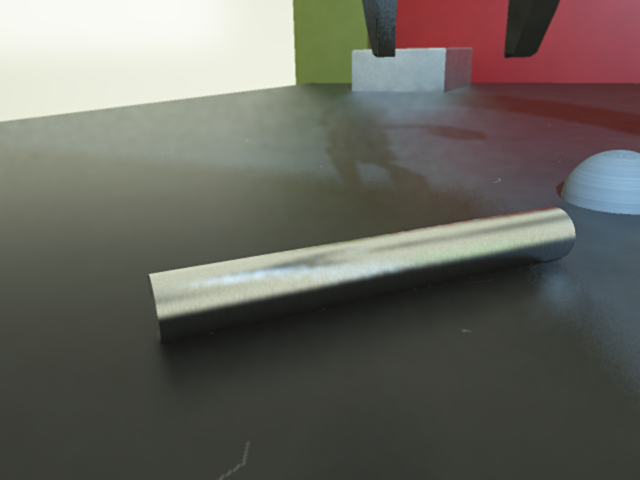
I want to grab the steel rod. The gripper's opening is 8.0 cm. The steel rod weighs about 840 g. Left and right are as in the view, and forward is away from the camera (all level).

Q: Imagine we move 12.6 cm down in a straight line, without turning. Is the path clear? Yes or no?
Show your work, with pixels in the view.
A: Path of the gripper's tip: [439, 57] to [425, 348]
Height above the table: 9.9 cm to -2.7 cm
After 10.0 cm, a finger hits the table at [497, 333].
Answer: No
